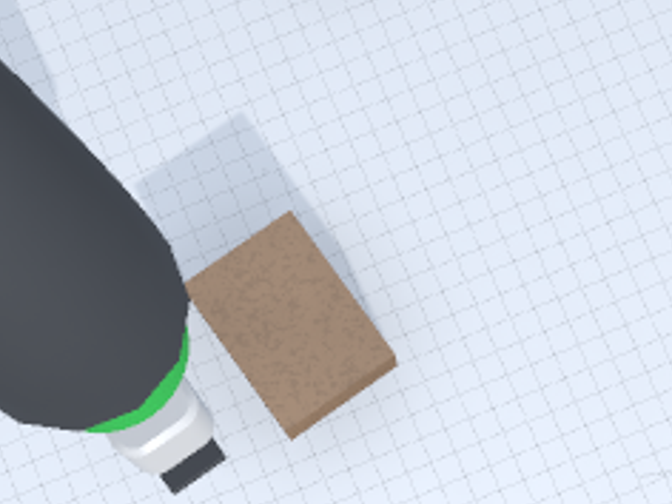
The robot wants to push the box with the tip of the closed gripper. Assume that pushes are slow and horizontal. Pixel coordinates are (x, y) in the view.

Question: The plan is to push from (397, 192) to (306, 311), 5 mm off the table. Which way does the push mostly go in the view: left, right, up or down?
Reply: down

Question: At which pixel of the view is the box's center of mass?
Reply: (290, 325)

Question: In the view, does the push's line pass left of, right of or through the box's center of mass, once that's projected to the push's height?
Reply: Through it

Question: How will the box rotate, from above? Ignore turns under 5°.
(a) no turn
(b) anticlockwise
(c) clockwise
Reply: a
